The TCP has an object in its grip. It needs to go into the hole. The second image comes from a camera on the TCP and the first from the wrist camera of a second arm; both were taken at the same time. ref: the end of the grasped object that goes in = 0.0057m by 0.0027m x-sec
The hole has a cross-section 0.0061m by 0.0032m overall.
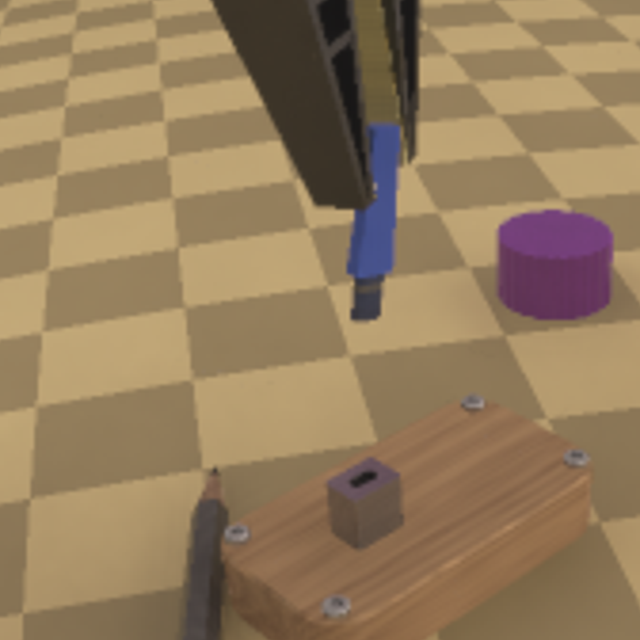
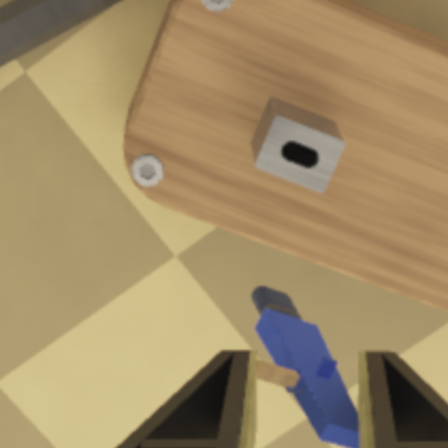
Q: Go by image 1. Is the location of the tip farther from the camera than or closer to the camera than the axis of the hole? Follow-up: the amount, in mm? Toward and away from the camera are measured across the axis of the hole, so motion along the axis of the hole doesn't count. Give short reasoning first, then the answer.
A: Image 1: tip at [365, 318], hole at [363, 478]
Image 2: tip at [270, 297], hole at [300, 154]
Let g be the gap along the axis, d the offset away from image 1's camera, and s the offset to the right in image 1
s ≈ 2.7 mm
In image 1 it looks 27.3 mm out along the axis: 0.81 g + 0.59 d = 27.3
In image 2 it looks -9.5 mm across the axis (right is positive): 0.98 d + 0.18 s = -9.5
Solving: g = 41.1 mm, d = -10.2 mm
So: Closer, 10.2 mm
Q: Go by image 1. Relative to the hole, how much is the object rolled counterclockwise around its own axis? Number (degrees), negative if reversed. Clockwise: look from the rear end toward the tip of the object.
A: -3
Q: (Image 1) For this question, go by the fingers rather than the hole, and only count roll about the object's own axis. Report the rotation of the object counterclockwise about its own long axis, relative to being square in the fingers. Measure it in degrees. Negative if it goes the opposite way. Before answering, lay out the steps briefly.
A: Across its tip, its midline runs from [352, 320] to [378, 315]
Square in the fingers, that would run from [358, 323] to [372, 312]
So it's rolled about 27° clockwise
So: -27
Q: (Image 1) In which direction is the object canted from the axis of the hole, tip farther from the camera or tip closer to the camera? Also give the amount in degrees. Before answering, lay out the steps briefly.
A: If it were straight, the object would be seen about 61° from end-on
It's seen about 68° from end-on
Its rear end leans 68 - 61 = 7° farther from the camera, so its tip points closer to the camera
So: Closer, 7 deg
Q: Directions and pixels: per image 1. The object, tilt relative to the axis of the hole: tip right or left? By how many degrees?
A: Left, 9 deg
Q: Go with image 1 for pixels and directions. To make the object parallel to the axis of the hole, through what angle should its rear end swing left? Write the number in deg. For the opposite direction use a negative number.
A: 9
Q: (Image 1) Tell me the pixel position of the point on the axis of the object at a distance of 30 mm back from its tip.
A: [381, 148]
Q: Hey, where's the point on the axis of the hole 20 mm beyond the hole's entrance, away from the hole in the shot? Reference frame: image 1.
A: [355, 391]
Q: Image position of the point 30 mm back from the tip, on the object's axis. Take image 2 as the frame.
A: [334, 418]
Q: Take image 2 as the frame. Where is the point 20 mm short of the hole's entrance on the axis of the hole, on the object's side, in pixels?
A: [313, 193]
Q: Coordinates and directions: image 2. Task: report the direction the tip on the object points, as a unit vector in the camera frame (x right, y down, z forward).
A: [-0.27, -0.46, 0.84]
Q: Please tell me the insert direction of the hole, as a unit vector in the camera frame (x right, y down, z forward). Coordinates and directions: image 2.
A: [-0.11, -0.39, 0.91]
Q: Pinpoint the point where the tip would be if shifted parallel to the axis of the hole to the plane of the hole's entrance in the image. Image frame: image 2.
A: [251, 199]
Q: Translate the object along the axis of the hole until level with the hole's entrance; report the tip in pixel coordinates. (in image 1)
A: [380, 509]
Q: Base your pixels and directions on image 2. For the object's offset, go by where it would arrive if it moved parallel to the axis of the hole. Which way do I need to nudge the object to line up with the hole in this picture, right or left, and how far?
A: Right, 9.2 mm
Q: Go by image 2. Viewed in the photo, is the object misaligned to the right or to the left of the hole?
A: Left
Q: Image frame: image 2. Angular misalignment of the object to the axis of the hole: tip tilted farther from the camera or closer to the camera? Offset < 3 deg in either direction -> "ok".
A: Closer
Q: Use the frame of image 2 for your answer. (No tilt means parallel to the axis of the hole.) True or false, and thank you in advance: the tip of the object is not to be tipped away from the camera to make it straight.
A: False
